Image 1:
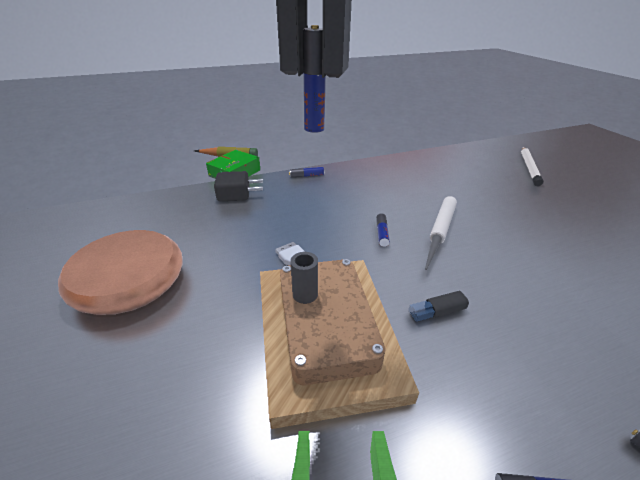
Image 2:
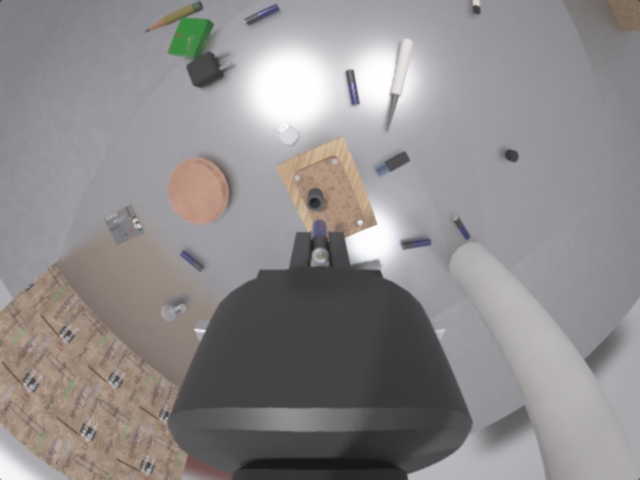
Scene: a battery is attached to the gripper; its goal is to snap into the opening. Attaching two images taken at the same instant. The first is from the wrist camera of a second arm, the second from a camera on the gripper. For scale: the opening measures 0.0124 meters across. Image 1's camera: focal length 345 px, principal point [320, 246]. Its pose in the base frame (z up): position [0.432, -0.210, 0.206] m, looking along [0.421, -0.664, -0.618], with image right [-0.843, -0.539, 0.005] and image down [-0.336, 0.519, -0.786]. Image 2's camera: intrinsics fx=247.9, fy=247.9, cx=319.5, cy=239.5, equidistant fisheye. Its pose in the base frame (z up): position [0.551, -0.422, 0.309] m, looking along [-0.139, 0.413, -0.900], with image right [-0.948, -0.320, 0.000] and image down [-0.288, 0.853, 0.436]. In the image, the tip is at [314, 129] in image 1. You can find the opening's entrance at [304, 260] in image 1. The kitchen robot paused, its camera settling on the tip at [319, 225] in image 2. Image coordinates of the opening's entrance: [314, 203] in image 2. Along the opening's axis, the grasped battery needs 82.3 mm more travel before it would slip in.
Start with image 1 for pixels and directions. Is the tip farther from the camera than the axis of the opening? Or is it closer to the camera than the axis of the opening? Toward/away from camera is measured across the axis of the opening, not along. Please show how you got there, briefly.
Image 1: tip at [314, 129], opening at [304, 260]
Image 2: tip at [319, 225], opening at [314, 203]
Let g be the gap along the axis, d the offset away from image 1's camera, and s the offset to the right in image 1
s ≈ 7.1 mm
In image 1 it looks 67.0 mm out along the axis: 0.76 g + 0.65 d - 0.01 s = 67.0
In image 2 it looks 16.1 mm out along the axis: 0.3 g - 0.9 d - 0.33 s = 16.1
Solving: g = 82.3 mm, d = 6.9 mm
=> farther
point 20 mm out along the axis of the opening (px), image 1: [303, 235]
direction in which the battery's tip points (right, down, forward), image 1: [-0.02, 0.79, 0.62]
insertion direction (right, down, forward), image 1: [-0.01, 0.79, 0.62]
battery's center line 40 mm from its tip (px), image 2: [320, 252]
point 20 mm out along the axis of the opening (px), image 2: [314, 209]
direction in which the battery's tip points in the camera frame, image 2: [-0.01, -0.43, 0.90]
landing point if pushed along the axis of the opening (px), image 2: [319, 195]
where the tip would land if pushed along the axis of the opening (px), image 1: [315, 253]
